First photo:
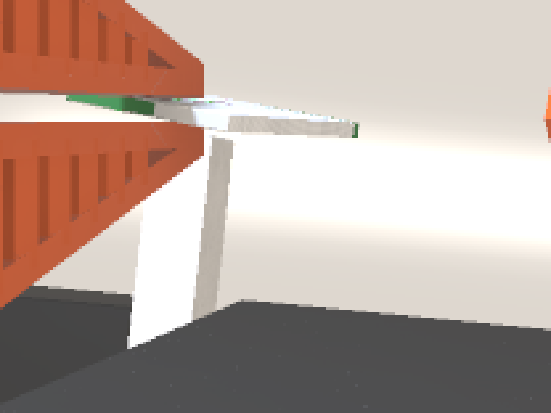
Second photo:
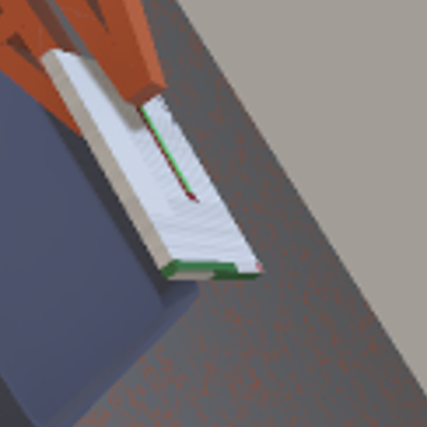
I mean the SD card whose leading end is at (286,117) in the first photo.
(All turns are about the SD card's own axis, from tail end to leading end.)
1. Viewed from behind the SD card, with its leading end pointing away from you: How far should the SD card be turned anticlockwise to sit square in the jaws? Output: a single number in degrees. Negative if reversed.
9
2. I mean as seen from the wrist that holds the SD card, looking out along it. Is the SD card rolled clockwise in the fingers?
yes
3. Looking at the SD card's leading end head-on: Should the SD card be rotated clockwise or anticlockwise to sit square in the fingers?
clockwise
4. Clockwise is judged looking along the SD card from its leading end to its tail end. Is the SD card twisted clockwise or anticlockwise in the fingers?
anticlockwise
